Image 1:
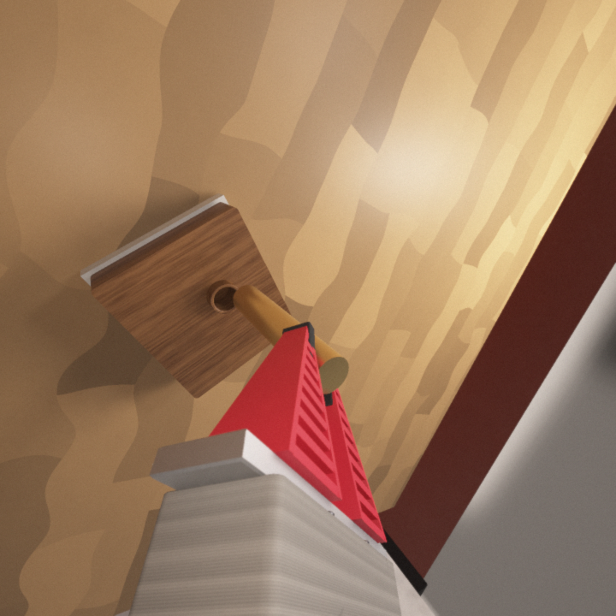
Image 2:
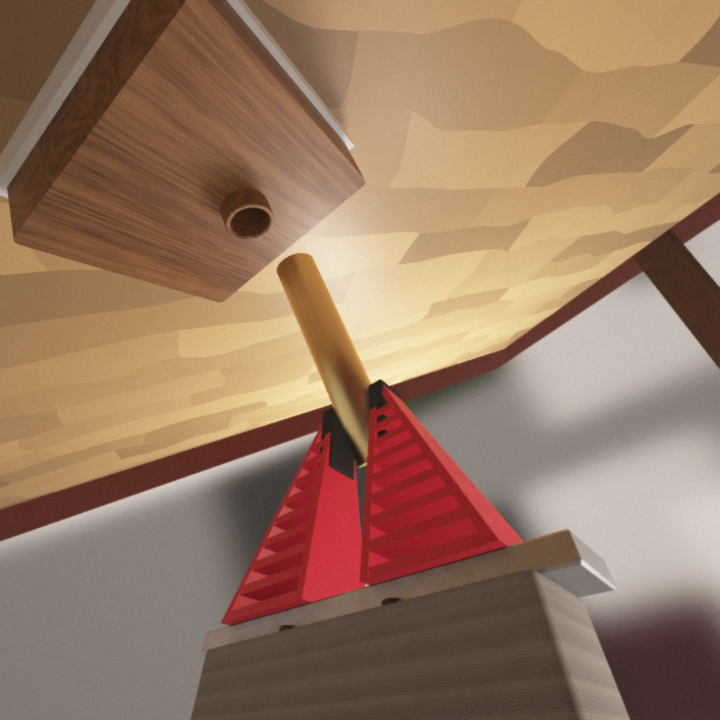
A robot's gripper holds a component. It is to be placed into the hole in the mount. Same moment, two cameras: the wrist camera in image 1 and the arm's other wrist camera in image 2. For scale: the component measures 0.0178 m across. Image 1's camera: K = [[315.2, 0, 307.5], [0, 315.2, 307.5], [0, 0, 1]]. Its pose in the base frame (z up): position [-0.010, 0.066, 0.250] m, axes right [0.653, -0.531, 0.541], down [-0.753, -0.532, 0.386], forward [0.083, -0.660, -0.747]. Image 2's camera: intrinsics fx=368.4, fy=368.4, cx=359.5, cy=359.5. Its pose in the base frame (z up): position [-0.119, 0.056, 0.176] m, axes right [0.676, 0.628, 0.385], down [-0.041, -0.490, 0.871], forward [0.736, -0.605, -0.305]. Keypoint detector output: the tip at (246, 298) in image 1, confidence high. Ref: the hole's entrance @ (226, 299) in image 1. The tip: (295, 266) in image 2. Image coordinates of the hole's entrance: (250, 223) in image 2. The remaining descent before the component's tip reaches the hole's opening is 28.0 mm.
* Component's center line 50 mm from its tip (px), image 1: (283, 332)
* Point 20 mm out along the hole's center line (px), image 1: (237, 310)
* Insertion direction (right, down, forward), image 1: [-0.54, -0.39, 0.75]
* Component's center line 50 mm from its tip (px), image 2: (337, 361)
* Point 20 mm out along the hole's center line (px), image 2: (263, 257)
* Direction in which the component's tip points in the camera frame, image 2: [-0.40, -0.86, 0.31]
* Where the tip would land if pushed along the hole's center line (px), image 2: (276, 220)
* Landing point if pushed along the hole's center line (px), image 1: (230, 283)
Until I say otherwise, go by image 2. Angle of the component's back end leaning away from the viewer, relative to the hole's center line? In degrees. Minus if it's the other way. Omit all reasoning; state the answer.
-1
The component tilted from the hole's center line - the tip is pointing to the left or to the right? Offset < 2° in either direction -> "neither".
neither
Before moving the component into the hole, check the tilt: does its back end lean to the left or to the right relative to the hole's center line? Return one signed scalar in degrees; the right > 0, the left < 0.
+1
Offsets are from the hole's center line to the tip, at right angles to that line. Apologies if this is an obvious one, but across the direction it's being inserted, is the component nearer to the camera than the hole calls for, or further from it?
further
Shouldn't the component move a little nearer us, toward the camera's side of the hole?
Yes
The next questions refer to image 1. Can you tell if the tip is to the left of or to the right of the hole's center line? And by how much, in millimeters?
Right, 4 mm
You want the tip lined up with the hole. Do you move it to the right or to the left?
Left
